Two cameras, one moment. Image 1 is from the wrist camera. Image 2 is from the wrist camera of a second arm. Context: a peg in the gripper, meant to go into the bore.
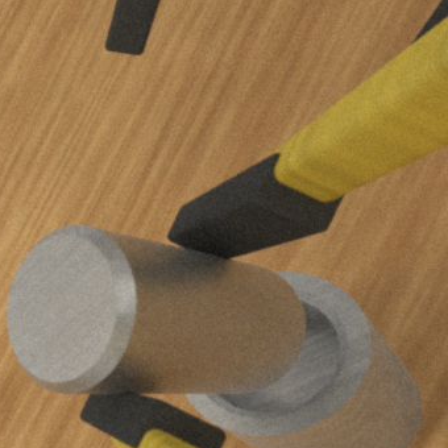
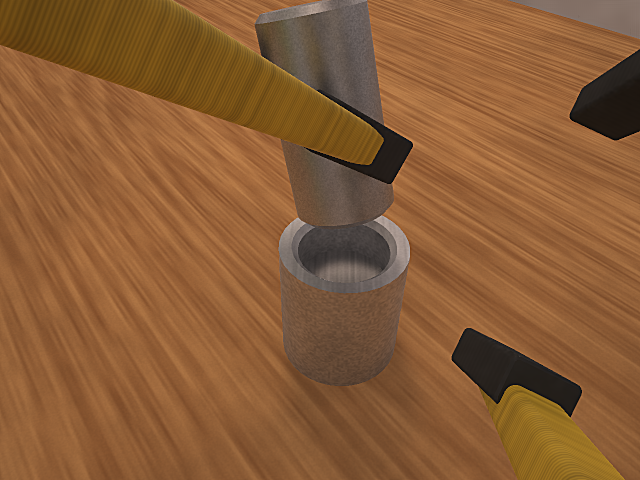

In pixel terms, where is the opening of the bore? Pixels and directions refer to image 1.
[262, 350]
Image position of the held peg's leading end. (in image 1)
[237, 329]
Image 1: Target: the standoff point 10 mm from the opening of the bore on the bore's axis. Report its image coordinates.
[245, 335]
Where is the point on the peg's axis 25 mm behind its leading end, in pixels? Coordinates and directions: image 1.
[172, 321]
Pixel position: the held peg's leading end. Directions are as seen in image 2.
[346, 210]
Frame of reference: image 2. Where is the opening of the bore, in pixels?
[344, 245]
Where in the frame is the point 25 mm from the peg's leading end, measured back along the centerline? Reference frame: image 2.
[332, 131]
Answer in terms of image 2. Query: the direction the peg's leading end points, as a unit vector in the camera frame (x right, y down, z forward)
[0.19, 0.89, 0.43]
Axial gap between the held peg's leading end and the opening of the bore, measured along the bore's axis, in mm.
14.4 mm
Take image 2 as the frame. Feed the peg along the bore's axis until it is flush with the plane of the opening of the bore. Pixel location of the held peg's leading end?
[344, 245]
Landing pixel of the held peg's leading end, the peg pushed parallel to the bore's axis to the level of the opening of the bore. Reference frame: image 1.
[262, 350]
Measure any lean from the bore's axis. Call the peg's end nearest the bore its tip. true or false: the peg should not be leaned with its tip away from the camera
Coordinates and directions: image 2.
false
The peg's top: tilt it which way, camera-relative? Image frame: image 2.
Toward the camera.
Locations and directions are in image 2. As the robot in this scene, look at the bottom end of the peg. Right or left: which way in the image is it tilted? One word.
right
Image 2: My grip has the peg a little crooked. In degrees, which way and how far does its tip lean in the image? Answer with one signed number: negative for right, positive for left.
-12.6°
